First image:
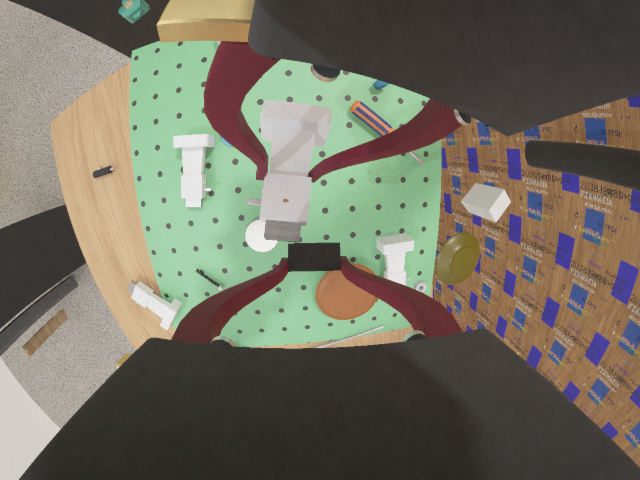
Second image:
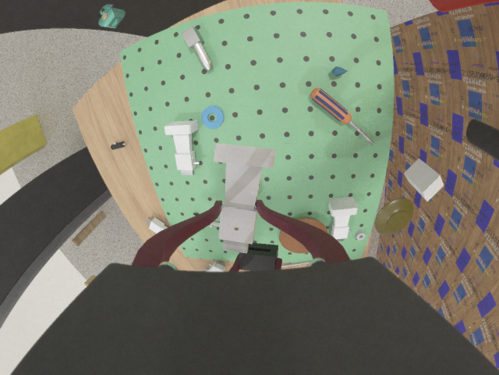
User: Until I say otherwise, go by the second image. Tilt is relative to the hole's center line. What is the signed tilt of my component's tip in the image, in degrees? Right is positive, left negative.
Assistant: -6°
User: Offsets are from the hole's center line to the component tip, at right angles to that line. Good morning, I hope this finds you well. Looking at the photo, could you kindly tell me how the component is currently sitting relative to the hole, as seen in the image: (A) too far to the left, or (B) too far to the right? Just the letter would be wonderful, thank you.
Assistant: A
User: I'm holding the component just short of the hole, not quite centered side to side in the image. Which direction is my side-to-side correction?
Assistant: Rightward.
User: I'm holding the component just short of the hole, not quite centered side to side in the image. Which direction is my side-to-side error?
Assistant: Leftward.
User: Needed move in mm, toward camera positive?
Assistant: -6.1 mm
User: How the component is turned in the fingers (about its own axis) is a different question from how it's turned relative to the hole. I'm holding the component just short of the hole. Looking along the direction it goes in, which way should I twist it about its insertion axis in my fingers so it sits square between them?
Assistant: Counterclockwise
